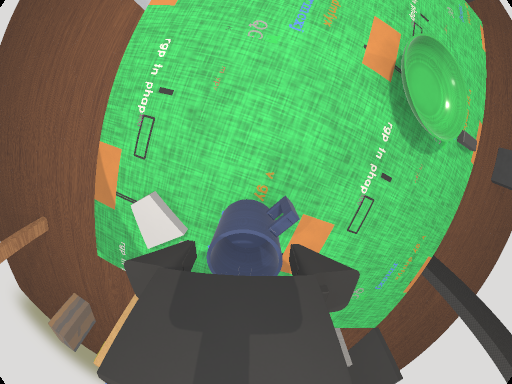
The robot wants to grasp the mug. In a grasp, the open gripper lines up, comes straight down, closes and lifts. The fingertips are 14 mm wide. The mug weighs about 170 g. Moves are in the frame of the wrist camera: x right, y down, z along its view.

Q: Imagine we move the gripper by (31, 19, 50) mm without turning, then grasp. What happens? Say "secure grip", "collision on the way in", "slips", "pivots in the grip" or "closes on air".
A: secure grip
